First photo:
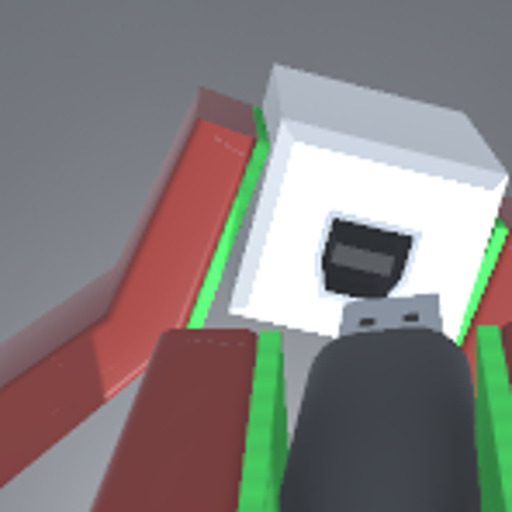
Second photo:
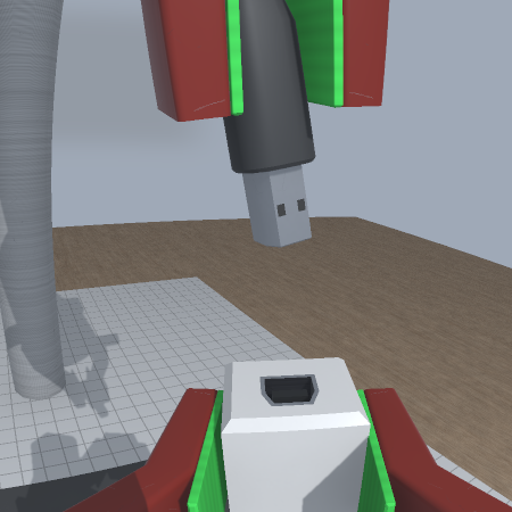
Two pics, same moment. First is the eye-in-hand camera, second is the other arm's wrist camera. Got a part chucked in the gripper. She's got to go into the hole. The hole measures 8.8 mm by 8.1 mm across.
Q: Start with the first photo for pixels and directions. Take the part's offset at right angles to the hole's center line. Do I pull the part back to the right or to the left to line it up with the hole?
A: left

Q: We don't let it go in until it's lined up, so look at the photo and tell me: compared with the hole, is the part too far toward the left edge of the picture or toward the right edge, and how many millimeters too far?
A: Toward the right edge, 1.0 mm

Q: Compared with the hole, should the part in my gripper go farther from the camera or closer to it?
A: It should go farther from the camera.

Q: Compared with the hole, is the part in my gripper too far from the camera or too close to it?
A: It's too close to the camera.

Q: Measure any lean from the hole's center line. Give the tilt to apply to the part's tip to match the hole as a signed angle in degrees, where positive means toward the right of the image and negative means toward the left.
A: -8°

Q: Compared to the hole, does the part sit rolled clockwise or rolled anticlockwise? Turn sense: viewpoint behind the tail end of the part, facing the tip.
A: Anticlockwise

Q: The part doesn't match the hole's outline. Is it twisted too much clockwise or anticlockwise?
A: anticlockwise

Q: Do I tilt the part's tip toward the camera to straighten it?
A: Yes.

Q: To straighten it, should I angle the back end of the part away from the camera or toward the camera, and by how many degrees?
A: Away from the camera, 4 degrees
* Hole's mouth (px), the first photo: (363, 262)
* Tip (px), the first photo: (396, 336)
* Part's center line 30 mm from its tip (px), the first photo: (381, 504)
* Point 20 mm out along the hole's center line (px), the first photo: (384, 337)
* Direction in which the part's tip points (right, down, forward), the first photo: [0.06, -0.11, 0.99]
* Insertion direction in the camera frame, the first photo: [-0.09, -0.13, 0.99]
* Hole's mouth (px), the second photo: (289, 389)
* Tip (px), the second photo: (285, 239)
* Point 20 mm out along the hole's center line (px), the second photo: (290, 285)
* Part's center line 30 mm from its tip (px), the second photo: (256, 52)
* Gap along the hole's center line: 26.9 mm
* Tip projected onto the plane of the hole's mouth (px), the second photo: (285, 381)
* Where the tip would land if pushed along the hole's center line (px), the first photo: (366, 235)

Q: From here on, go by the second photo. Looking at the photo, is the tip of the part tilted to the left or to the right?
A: To the right.

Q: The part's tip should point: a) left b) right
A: a
